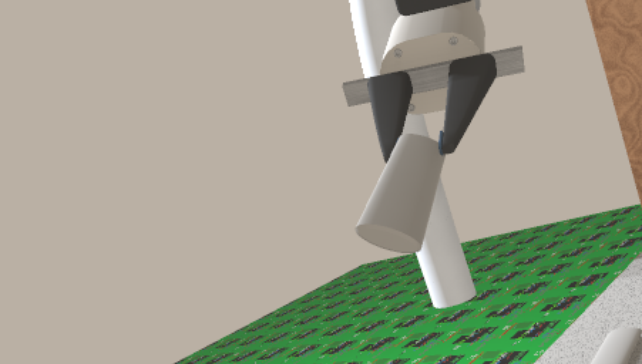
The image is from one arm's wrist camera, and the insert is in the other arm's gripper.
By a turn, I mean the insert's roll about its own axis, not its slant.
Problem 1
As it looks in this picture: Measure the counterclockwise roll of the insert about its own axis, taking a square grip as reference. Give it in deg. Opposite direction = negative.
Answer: -28
